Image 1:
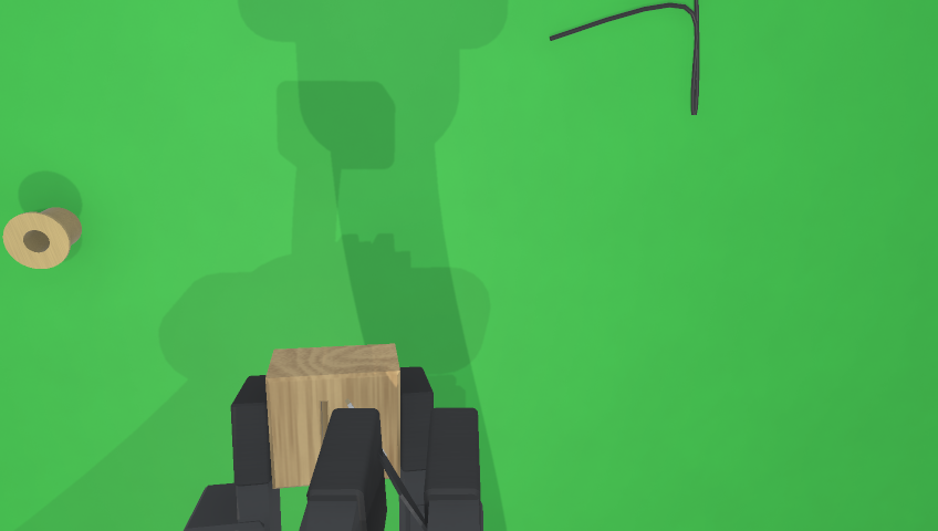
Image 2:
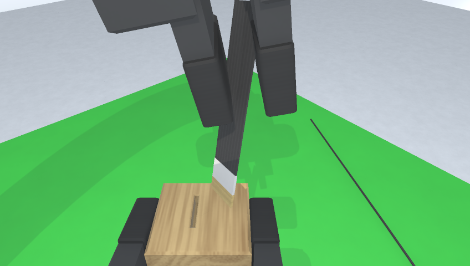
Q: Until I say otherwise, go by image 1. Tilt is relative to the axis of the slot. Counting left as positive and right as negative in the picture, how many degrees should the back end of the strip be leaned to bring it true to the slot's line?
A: 7.2°
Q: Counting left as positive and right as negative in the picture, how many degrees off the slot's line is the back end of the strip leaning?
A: -7.2°
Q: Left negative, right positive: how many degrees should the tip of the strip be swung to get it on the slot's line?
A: 7.2°
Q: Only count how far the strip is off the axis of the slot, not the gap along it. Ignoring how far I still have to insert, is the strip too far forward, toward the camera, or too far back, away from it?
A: It's too far forward.
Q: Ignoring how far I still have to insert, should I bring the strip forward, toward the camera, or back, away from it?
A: I should bring it back.
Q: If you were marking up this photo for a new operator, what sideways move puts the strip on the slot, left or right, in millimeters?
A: Left, 7.5 mm
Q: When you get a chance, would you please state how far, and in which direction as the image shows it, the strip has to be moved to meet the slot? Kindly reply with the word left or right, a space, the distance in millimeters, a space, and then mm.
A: left 7.5 mm
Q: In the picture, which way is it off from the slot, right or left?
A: right
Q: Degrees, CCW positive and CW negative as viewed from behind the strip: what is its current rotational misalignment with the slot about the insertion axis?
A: 31.3°
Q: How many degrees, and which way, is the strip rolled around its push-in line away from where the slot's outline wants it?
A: 31.3° counterclockwise.
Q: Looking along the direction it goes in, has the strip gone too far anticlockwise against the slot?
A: Yes
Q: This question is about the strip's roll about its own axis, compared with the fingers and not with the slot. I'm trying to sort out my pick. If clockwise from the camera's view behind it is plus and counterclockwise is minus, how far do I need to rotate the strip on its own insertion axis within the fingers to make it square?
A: 33.1°
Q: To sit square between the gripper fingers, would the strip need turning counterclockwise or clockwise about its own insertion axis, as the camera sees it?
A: Clockwise
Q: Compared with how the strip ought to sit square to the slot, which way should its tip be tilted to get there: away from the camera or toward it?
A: Toward it
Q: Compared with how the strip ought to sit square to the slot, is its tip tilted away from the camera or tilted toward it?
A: Away from the camera
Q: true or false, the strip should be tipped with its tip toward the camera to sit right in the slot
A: true
